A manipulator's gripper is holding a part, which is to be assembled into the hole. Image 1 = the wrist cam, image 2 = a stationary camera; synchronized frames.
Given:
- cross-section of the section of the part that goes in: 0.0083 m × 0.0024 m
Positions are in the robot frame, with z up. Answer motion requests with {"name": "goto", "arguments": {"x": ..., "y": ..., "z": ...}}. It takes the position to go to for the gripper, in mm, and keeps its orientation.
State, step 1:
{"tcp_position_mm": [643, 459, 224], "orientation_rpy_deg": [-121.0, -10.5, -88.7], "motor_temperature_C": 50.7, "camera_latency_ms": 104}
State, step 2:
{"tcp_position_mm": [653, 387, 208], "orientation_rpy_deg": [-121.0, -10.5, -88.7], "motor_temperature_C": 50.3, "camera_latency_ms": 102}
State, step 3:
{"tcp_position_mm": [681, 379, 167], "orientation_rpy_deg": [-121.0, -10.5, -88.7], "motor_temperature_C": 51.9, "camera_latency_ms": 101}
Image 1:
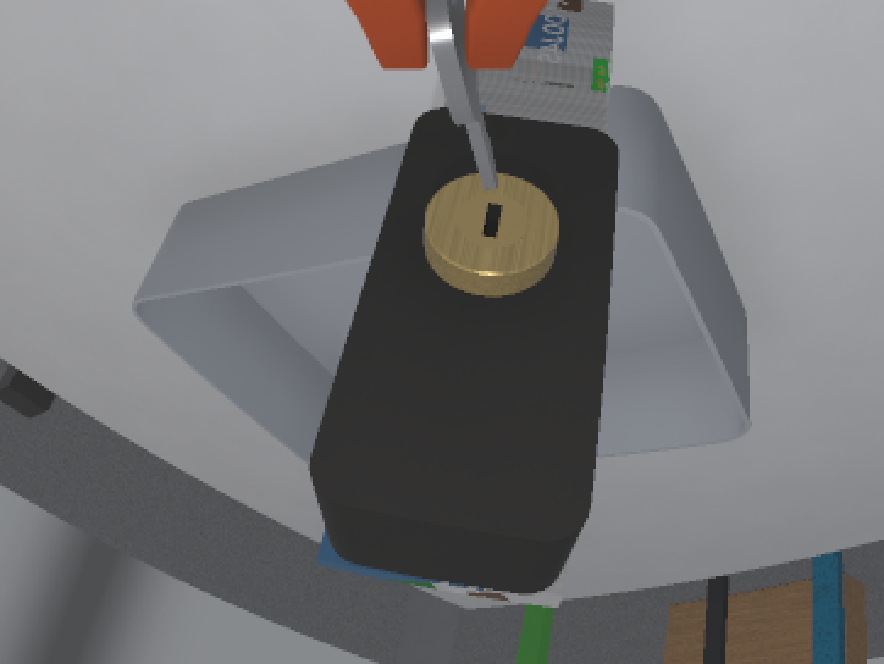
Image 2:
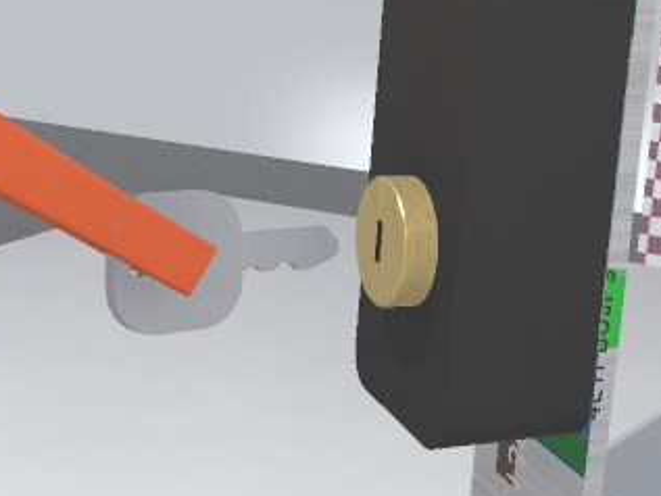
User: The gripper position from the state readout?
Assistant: [681, 379, 167]
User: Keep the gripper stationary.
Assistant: {"name": "goto", "arguments": {"x": 681, "y": 379, "z": 167}}
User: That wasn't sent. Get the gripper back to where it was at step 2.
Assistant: {"name": "goto", "arguments": {"x": 653, "y": 387, "z": 208}}
